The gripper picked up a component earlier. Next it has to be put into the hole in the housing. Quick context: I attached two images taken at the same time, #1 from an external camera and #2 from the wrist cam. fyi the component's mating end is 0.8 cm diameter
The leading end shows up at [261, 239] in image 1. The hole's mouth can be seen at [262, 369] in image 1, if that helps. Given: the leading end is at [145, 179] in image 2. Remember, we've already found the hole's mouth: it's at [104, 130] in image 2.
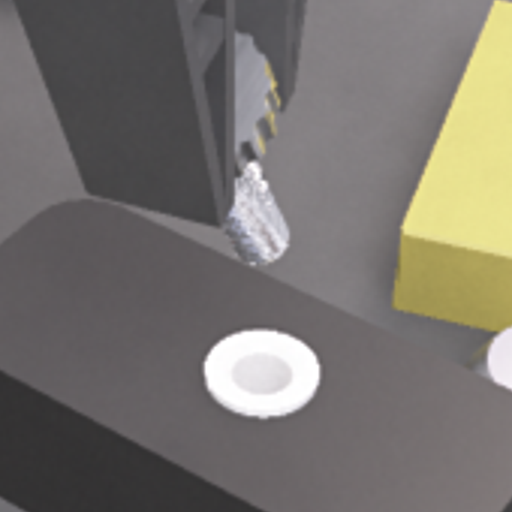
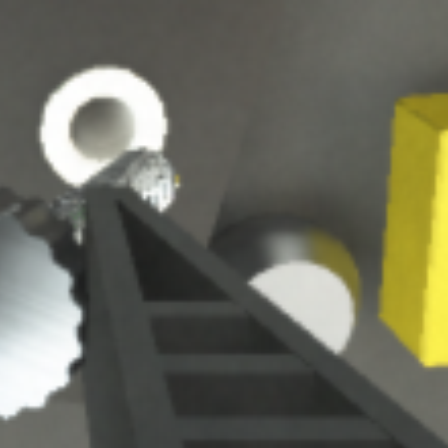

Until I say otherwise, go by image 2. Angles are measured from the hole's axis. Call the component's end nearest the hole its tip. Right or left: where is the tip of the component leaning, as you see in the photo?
right
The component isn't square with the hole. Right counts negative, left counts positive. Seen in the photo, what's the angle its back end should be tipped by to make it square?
-31°
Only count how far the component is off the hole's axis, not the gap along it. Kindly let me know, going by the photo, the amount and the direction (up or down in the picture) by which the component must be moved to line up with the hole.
Down, 1.3 mm
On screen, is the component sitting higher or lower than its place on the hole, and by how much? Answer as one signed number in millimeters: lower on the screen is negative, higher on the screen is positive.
+1.3 mm
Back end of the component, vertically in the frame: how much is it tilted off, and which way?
3°, up
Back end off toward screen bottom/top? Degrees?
Toward screen top, 3°
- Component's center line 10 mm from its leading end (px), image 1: [246, 211]
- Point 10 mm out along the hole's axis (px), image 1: [265, 318]
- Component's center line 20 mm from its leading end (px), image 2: [82, 229]
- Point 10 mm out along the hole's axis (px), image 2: [119, 153]
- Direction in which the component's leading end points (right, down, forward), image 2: [0.42, -0.32, 0.85]
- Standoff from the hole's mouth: 24.0 mm
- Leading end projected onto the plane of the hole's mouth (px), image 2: [104, 121]
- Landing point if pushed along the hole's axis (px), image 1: [253, 366]
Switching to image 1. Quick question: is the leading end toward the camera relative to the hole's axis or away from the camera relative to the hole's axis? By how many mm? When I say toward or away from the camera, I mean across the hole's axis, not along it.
0.5 mm away
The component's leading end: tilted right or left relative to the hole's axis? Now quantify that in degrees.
12 deg right
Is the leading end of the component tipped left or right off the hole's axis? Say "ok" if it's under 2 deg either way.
Right
